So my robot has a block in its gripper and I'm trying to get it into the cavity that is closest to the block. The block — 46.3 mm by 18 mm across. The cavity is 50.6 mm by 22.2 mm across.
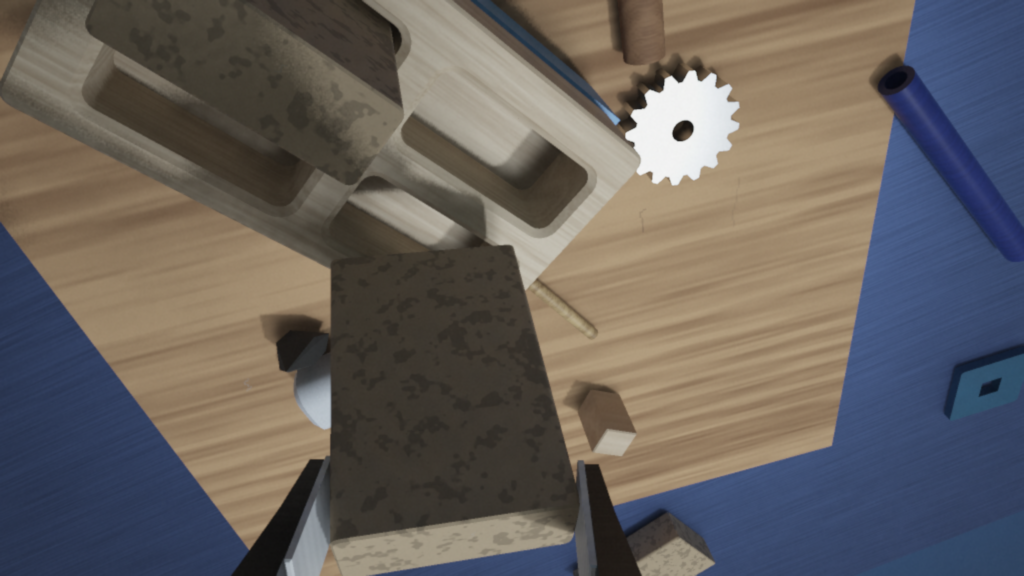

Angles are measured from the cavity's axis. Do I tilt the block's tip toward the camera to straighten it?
No.

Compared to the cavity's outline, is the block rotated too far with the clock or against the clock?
against

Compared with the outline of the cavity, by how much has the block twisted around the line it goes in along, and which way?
Anticlockwise, 39°.

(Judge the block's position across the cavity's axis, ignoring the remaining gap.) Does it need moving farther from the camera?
Yes.

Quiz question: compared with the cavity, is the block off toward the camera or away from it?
Toward it

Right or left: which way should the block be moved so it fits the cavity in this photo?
right
